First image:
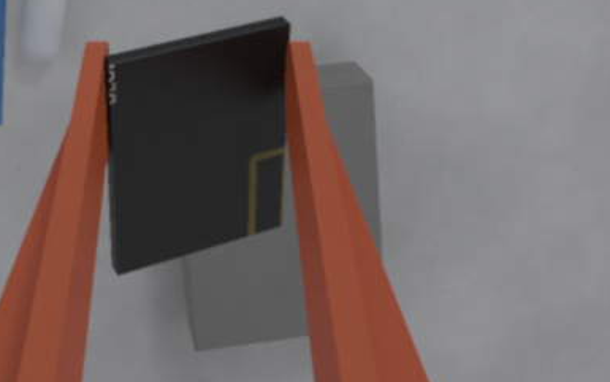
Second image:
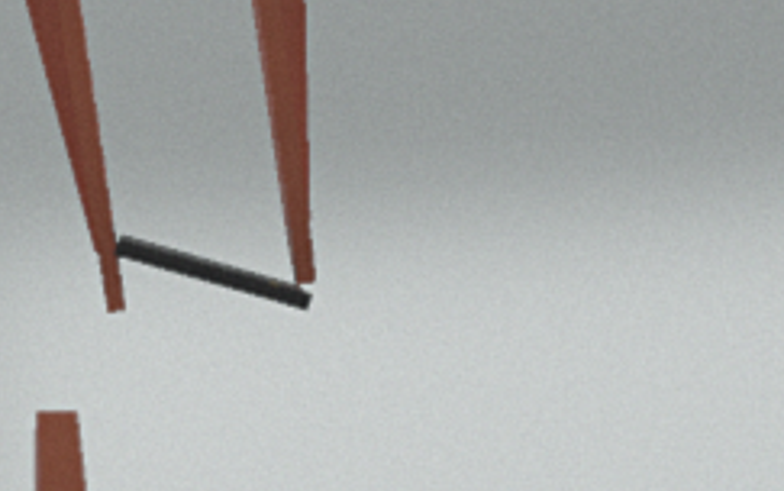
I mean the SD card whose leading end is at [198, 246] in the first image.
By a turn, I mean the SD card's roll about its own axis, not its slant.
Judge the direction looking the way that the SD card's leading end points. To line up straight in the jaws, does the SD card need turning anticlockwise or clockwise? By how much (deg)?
25 deg clockwise

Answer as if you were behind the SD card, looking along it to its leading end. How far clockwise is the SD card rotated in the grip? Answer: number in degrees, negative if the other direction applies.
-25

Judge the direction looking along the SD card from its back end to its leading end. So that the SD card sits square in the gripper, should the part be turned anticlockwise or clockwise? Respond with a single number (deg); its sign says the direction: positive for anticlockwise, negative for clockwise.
-25
